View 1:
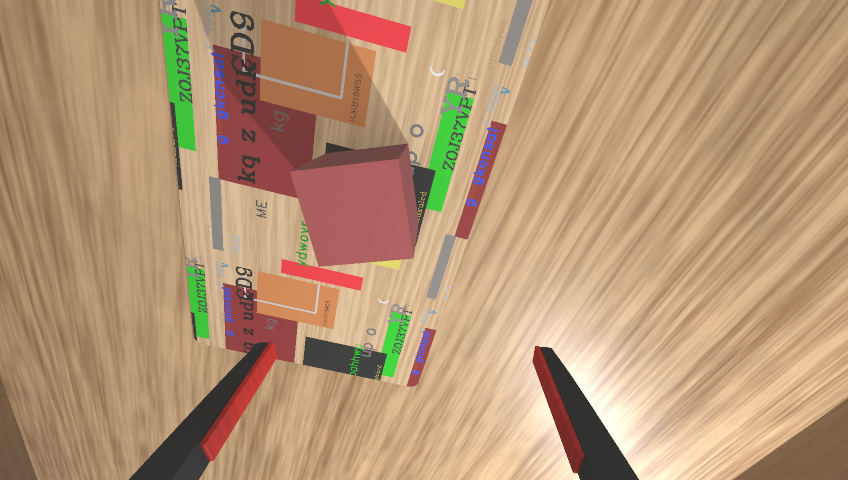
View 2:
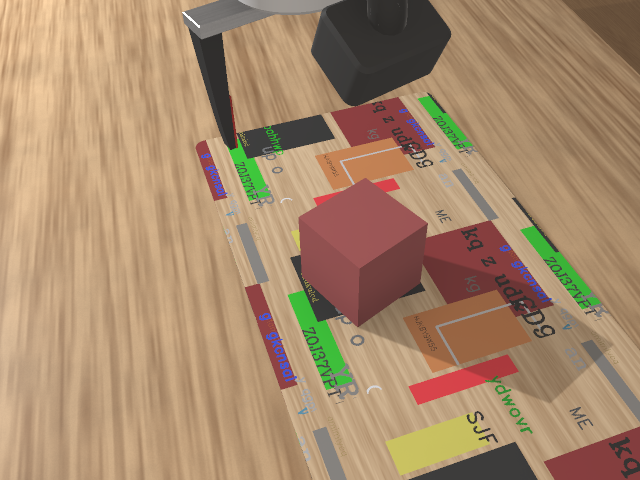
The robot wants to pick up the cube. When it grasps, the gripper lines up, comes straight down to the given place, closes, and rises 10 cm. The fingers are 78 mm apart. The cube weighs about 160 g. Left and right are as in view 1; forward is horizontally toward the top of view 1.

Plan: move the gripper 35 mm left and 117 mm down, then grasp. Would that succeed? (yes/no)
yes
